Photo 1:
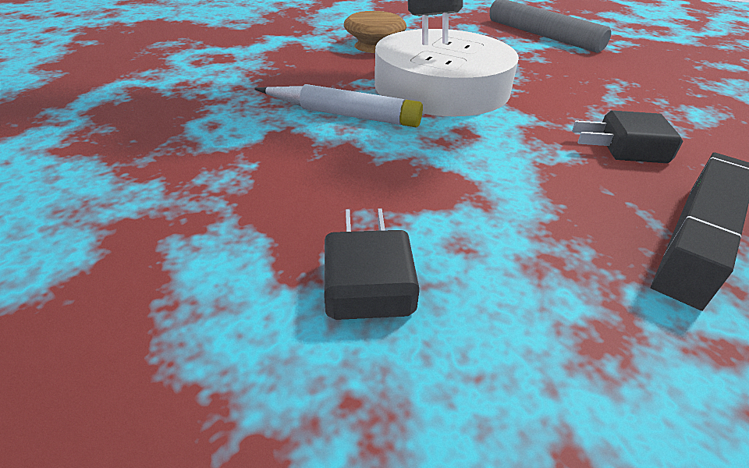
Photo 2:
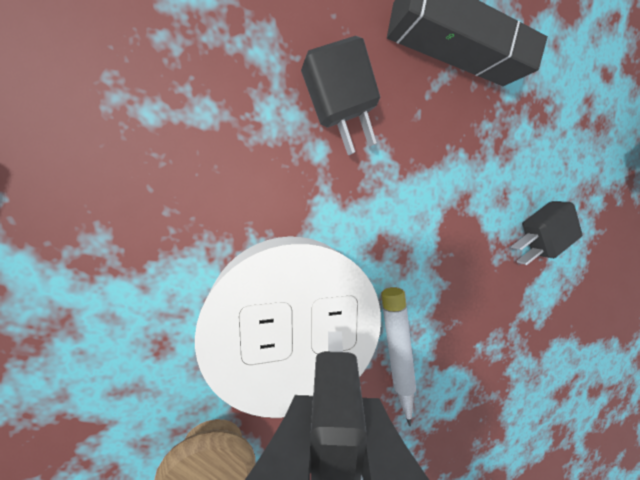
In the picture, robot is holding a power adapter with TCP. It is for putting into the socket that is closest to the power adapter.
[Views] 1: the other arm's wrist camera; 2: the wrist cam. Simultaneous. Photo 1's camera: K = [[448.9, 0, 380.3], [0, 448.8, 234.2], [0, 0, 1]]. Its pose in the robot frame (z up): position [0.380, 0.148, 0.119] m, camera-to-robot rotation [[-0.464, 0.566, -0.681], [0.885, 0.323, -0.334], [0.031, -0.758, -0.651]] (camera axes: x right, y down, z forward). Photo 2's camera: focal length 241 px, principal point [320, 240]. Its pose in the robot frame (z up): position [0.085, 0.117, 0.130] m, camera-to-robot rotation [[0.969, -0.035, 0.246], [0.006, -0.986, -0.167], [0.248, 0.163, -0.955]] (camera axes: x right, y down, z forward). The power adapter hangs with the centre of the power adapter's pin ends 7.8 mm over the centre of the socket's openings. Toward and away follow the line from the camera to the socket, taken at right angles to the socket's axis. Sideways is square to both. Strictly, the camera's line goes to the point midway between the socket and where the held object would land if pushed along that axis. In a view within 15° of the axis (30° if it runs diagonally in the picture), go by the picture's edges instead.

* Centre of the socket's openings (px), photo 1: [438, 60]
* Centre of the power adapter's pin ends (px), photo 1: [435, 44]
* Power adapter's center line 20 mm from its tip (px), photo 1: [435, 7]
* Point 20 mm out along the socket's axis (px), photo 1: [442, 25]
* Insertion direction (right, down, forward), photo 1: [-0.03, 0.76, 0.65]
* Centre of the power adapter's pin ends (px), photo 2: [334, 342]
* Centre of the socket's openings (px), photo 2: [335, 325]
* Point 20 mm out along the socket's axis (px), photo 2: [349, 348]
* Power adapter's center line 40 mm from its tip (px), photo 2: [336, 439]
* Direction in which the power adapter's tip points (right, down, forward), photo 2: [0.04, -0.38, 0.92]
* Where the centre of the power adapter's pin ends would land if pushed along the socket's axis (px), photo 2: [329, 333]
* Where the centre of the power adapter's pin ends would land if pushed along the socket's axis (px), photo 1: [433, 57]
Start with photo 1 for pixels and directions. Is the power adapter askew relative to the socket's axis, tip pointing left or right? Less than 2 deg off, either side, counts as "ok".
Right
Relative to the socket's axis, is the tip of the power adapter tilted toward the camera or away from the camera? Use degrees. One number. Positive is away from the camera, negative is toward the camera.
-20
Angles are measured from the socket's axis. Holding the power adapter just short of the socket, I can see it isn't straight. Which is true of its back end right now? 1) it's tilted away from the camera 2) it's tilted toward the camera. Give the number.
1
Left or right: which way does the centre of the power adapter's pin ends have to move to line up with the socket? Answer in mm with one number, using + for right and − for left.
3
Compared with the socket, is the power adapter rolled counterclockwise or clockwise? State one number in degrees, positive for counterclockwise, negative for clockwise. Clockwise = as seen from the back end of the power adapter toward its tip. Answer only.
1
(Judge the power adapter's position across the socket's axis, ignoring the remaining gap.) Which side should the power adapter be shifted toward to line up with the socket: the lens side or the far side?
the lens side
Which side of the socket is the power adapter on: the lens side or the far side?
the far side
